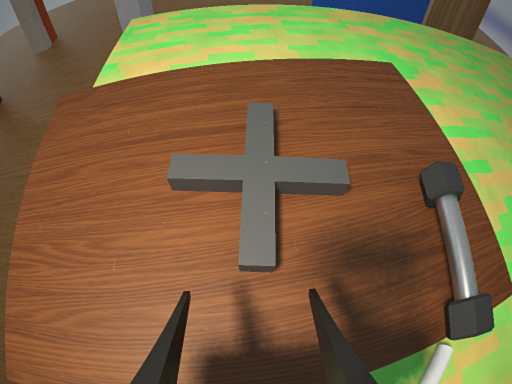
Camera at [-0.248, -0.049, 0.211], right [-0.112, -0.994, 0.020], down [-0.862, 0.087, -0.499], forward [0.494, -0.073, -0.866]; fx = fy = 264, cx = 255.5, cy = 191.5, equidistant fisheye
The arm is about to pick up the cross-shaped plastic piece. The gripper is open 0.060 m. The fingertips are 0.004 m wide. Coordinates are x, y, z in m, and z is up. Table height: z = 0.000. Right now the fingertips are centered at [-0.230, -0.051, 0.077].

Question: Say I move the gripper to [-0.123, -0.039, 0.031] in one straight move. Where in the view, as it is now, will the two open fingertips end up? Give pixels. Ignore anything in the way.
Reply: [186, 171] and [258, 170]

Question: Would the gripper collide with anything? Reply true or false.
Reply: false
